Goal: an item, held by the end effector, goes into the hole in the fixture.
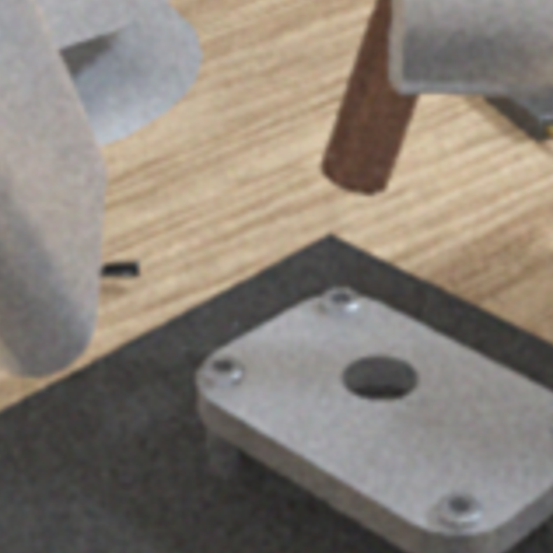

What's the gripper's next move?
Swing the item's upper end 16.5 deg left and 6.7 deg closer to the camera, pivoting on its tip. Shift the item 5.1 mm right and 14.6 mm closer to the camera. Then guide it straight in.
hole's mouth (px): (380, 377)
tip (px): (352, 180)
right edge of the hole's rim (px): (419, 378)
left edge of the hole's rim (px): (341, 377)
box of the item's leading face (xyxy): [322, 165, 381, 195]
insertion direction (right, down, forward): [-0.04, 0.85, 0.52]
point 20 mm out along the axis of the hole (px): (383, 268)
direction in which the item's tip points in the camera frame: [-0.32, 0.86, 0.40]
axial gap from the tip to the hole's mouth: 26.5 mm
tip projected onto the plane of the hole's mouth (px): (349, 323)
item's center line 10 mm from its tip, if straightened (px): (353, 122)
